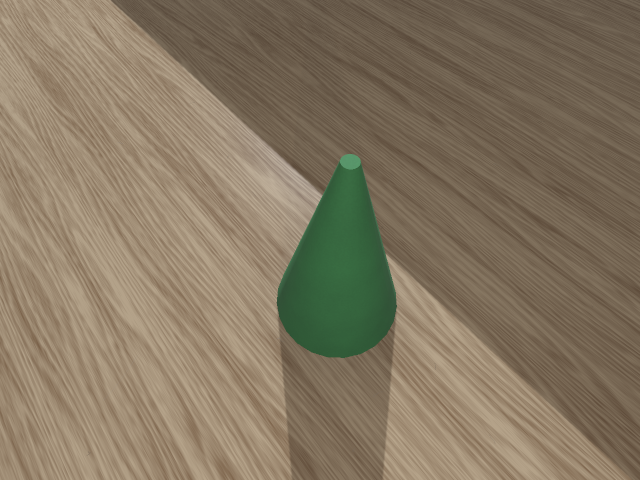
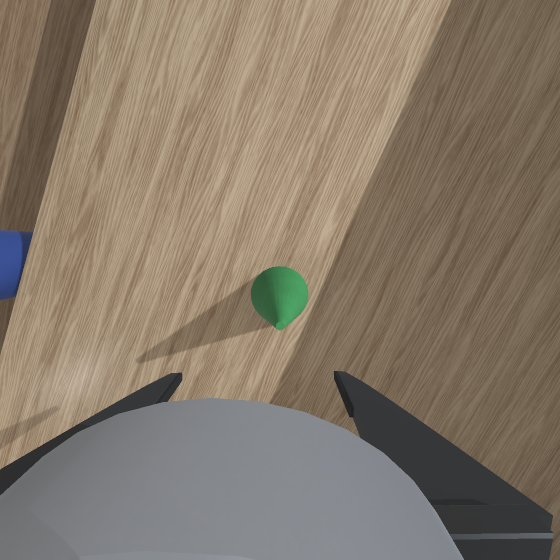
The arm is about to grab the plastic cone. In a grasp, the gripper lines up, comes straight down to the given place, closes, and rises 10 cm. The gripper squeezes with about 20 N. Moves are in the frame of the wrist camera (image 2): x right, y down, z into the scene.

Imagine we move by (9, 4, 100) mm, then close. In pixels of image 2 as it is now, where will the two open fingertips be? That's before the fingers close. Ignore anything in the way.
(238, 337) and (319, 336)

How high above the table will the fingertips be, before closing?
94 mm

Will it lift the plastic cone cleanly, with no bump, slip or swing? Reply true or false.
false
